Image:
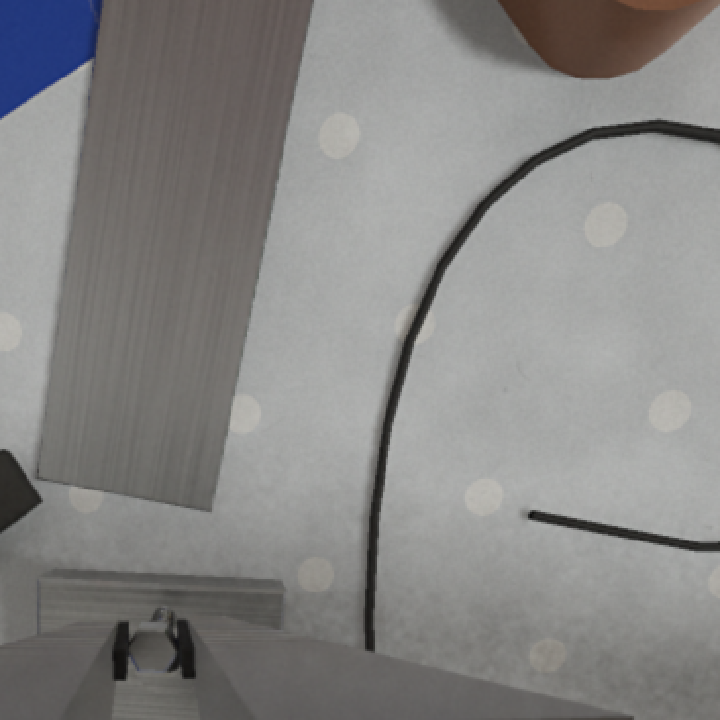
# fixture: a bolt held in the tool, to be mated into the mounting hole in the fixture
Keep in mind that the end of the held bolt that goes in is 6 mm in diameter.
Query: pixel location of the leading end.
(164, 618)
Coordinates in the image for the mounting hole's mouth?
(168, 661)
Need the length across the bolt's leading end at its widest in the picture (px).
23 px
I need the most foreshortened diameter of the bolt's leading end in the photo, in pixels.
23 px
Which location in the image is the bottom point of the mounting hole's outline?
(168, 673)
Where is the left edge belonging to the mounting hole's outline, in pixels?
(156, 661)
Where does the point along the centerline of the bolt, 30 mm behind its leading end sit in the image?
(152, 648)
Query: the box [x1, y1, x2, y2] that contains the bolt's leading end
[152, 606, 175, 629]
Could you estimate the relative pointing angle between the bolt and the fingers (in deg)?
6 degrees
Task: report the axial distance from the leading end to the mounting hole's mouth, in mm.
9.9 mm
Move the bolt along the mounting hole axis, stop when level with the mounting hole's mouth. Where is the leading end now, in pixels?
(167, 610)
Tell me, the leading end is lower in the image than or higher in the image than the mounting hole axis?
Higher
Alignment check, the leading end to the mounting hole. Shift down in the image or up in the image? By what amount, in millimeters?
Down, 13.8 mm
